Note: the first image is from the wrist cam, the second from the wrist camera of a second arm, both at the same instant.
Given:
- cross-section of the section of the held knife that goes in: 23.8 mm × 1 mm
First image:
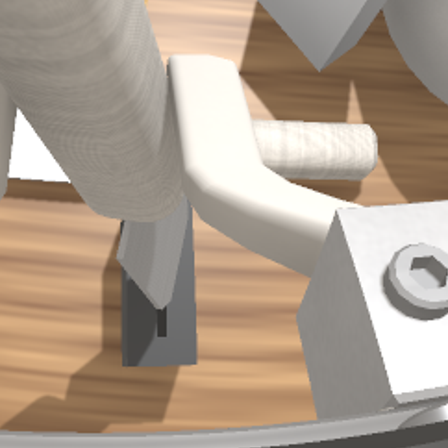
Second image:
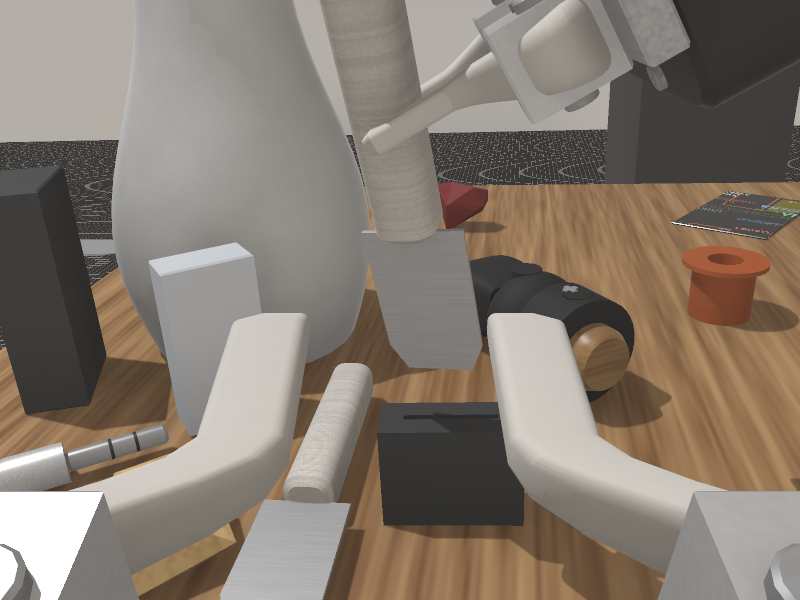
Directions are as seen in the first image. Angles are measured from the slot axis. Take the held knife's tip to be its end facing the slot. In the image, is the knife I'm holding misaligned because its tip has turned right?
Yes

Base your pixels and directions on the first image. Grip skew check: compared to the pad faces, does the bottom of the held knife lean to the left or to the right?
Right

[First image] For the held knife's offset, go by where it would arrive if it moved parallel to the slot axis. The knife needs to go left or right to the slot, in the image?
Left

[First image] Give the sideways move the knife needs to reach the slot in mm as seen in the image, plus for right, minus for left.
-2.2 mm

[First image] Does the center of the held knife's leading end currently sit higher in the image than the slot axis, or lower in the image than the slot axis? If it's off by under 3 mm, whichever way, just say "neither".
neither

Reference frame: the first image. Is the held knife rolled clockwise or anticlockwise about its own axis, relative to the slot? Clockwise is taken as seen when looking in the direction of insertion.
Clockwise

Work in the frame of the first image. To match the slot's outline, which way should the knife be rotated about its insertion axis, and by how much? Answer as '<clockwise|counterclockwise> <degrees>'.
counterclockwise 13

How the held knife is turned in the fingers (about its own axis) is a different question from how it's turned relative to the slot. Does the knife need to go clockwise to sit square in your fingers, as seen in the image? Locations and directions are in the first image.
No

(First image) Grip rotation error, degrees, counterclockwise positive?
-14°

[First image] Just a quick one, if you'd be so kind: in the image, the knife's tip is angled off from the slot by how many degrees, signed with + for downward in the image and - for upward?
+7°
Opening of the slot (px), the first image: (160, 279)
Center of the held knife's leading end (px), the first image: (178, 259)
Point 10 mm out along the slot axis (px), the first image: (165, 273)
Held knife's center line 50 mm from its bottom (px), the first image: (126, 154)
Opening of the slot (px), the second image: (450, 416)
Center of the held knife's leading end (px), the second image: (440, 368)
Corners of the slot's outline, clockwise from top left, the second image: (403, 415), (498, 414), (498, 418), (403, 419)
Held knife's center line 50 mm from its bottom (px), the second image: (404, 199)
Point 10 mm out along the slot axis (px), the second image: (449, 383)
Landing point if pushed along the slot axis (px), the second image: (442, 412)
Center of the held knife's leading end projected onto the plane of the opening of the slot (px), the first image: (170, 268)
